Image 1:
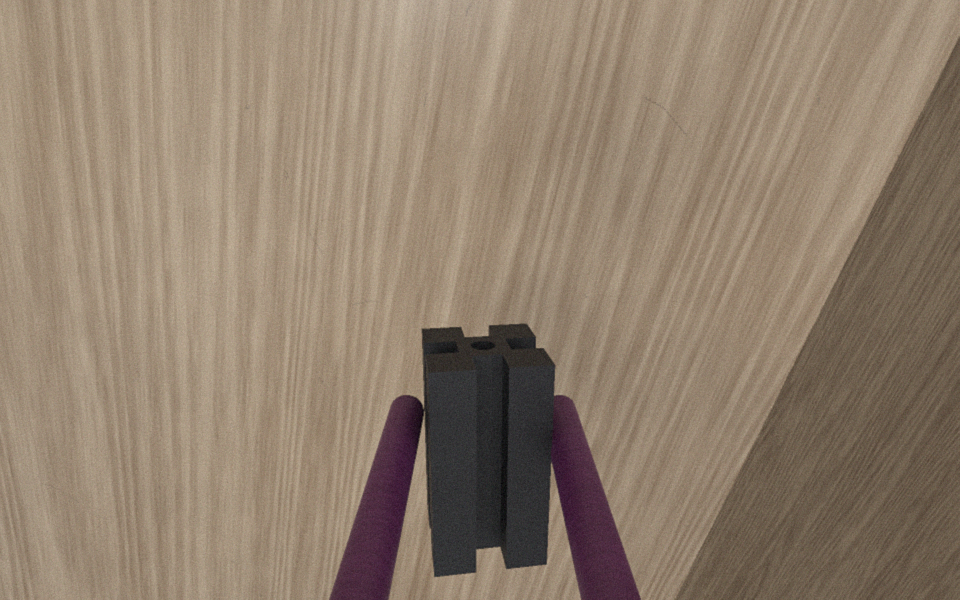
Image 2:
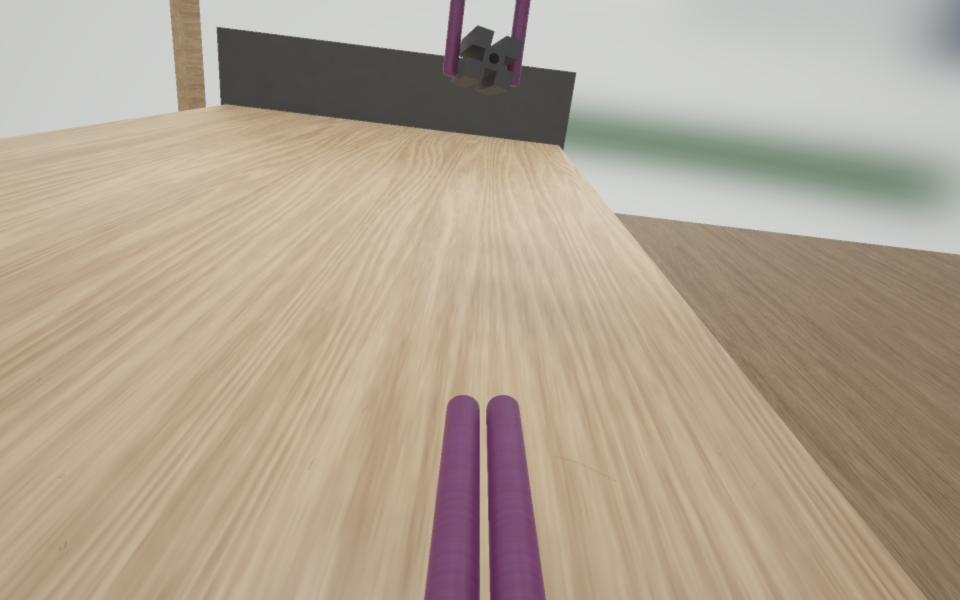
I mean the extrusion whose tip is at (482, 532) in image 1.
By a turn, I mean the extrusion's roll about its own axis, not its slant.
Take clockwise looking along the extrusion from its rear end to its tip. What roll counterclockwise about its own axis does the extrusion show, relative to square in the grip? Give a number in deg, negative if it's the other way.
9

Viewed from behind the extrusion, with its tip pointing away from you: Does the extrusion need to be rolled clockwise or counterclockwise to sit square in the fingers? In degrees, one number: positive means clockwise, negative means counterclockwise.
9

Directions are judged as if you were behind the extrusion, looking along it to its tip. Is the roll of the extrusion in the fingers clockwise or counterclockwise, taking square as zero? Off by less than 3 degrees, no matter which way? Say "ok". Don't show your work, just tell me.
Counterclockwise

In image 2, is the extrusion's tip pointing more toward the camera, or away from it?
Toward
